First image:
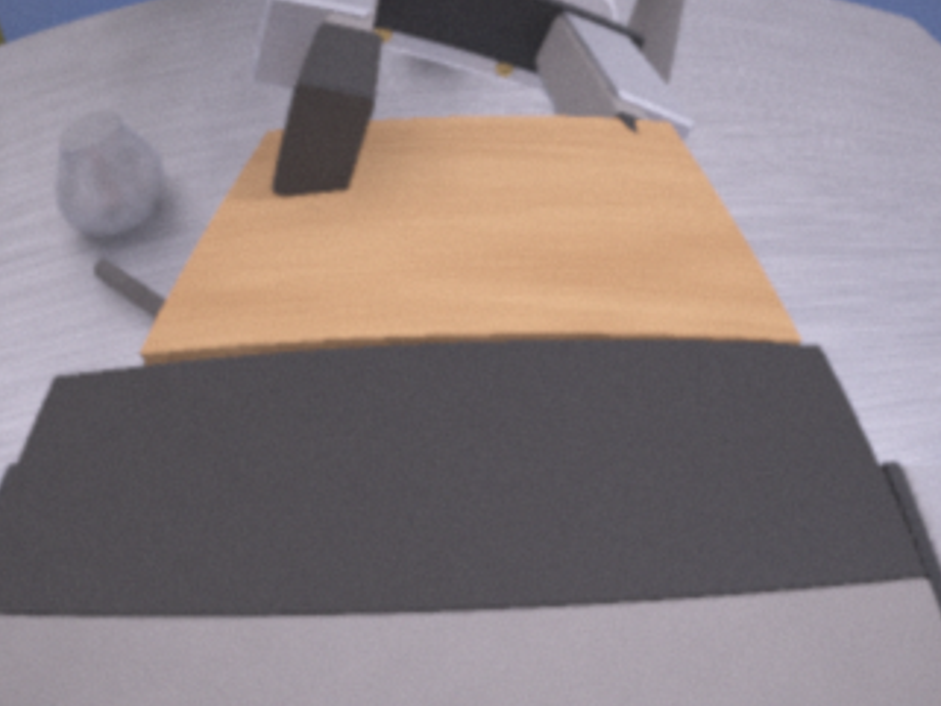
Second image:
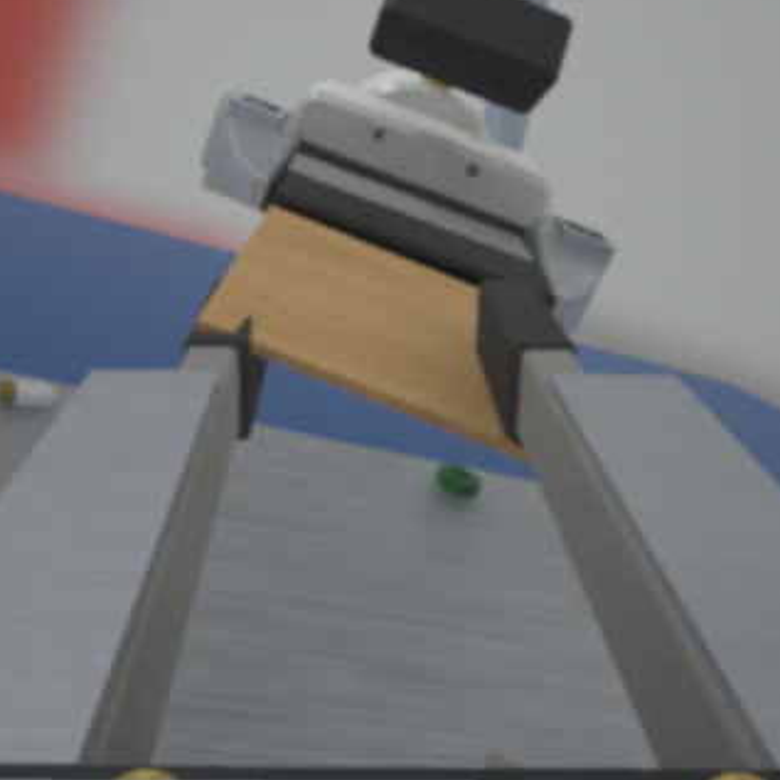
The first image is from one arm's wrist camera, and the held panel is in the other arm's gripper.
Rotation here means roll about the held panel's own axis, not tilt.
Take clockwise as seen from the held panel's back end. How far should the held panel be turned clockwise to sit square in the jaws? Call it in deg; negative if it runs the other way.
-21
